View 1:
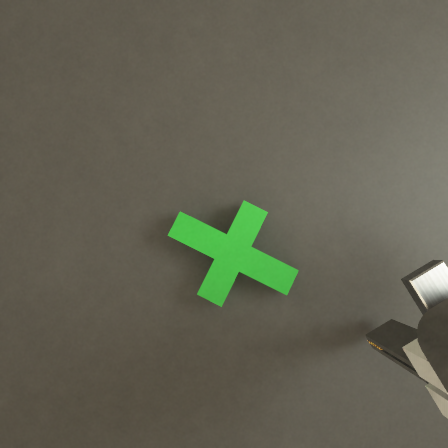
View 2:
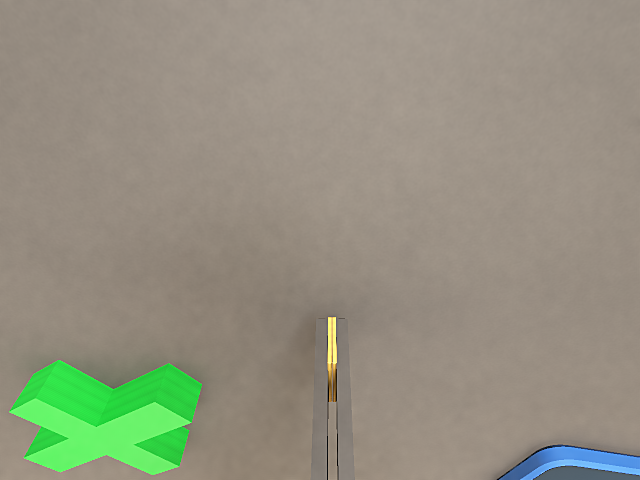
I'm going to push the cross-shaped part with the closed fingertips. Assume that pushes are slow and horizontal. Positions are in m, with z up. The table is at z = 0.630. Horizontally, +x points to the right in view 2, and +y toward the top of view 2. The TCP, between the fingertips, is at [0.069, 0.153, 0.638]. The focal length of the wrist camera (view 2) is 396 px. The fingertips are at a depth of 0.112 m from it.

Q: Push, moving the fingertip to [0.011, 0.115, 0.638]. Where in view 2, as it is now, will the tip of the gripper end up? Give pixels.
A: [162, 404]

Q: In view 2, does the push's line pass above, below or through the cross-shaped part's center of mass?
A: Through it

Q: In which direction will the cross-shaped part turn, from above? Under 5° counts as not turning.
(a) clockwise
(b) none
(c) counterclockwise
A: b

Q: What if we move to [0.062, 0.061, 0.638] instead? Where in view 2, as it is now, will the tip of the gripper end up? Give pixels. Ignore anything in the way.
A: [312, 471]

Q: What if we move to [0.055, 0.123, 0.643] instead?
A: [286, 409]

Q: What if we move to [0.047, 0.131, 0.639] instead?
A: [263, 384]

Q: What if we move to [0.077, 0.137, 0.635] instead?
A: [359, 363]

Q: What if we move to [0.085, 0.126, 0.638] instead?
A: [382, 389]
